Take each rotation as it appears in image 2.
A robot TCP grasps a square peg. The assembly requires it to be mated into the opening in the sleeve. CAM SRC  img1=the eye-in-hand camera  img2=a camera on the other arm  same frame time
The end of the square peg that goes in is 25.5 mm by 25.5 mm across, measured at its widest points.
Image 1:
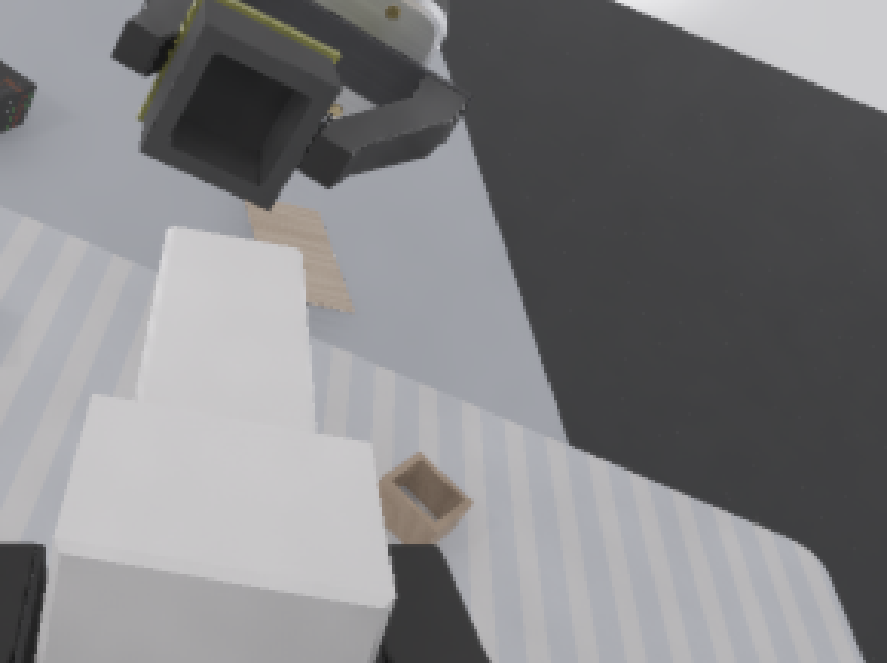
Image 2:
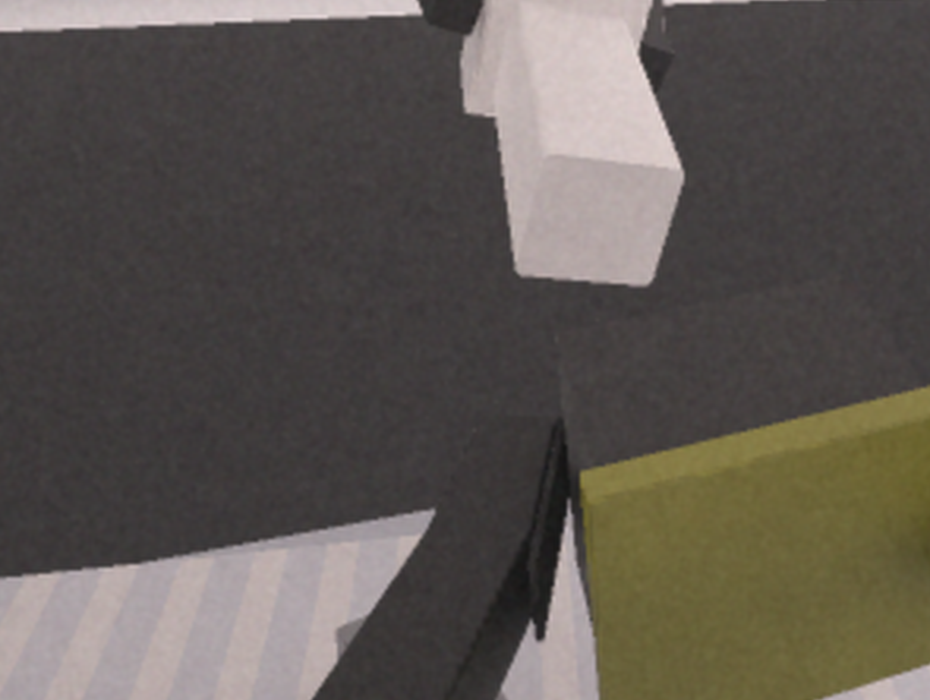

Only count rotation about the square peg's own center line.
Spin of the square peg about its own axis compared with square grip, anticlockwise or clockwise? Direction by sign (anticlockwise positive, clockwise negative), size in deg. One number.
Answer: +10
